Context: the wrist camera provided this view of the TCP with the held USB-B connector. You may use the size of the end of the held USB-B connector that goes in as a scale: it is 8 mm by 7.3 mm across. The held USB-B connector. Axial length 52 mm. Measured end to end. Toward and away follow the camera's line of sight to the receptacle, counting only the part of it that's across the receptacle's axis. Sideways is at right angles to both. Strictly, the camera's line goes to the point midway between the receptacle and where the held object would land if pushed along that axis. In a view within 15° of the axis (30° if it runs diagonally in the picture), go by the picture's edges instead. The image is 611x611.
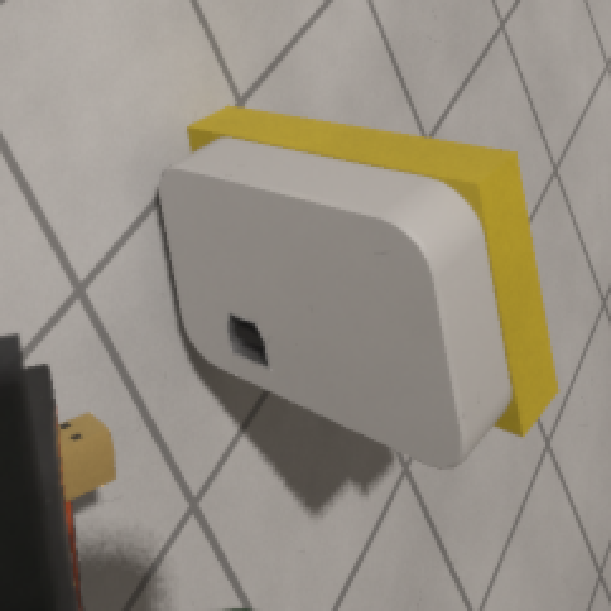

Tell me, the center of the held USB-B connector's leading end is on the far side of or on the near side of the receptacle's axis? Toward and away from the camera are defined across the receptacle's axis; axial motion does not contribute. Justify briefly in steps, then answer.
Leading end at (101, 442), receptacle at (246, 339)
Gap along the axis ≈ 38.6 mm
Pushed straight in, it lands at (249, 327)
Its miss has a component of 9.6 px to the near side
Scale that way ≈ 3.28 px/mm
Offset = 9.6 / 3.28 = 2.9 mm
So: near side
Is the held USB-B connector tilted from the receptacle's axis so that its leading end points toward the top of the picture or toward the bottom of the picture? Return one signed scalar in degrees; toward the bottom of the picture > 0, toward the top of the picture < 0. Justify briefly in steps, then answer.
Leading end at (101, 442)
10 mm back along its center line: (48, 464)
If it were straight, that would be at (54, 478)
The difference has a component of 14.9 px toward the top of the picture
At about 7.46 px/mm, that's 14.9 / 7.46 = 2.0 mm
Its rear end leans asin(2.0 / 10) = 12° that way, so its leading end points toward the bottom of the picture
So: 12
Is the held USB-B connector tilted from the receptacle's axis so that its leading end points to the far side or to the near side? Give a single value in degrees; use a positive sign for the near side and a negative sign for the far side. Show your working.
If it were straight, the held USB-B connector would be seen about 62° from end-on
It's seen about 63° from end-on
Its rear end leans 63 - 62 = 1° to the far side, so its leading end points to the near side
So: 1
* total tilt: 12°
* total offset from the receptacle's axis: 3.2 mm
